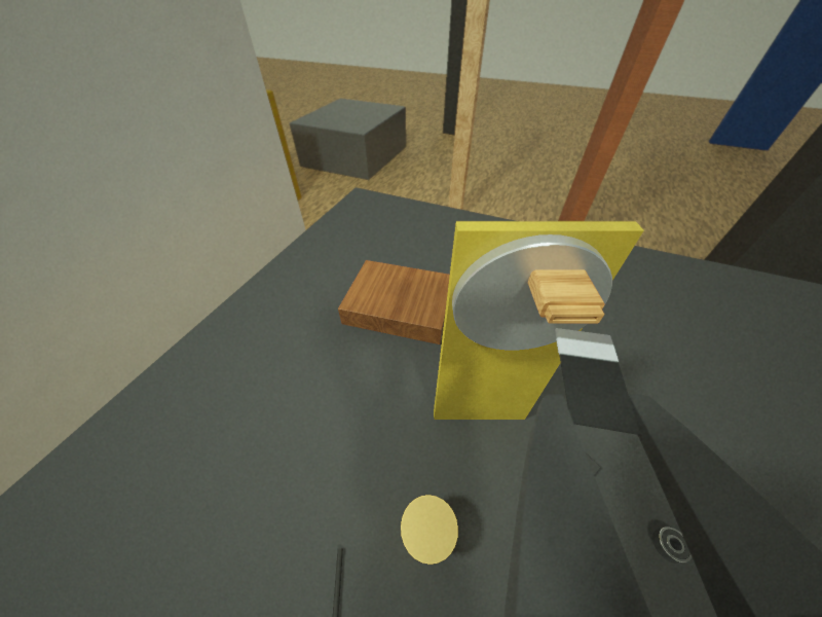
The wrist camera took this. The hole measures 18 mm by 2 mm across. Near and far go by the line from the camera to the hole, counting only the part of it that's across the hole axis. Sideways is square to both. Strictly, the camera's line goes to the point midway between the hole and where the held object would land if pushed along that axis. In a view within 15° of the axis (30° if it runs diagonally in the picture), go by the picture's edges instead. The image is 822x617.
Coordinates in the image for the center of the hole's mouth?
[575, 318]

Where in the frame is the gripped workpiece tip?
[582, 332]

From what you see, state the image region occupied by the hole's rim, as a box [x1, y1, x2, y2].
[553, 317, 598, 320]

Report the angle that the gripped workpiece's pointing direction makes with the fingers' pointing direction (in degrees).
10.3

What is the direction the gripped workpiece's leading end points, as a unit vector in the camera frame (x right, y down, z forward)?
[0.18, -0.73, 0.66]

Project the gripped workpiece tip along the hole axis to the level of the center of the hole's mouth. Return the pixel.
[559, 284]

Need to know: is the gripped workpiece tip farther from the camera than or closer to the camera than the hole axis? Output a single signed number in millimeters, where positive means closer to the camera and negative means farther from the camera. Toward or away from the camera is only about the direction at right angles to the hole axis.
23.9

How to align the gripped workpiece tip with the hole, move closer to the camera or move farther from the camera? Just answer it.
farther

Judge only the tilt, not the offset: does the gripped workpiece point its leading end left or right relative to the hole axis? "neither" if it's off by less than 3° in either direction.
right

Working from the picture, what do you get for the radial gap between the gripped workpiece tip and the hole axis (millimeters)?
23.9
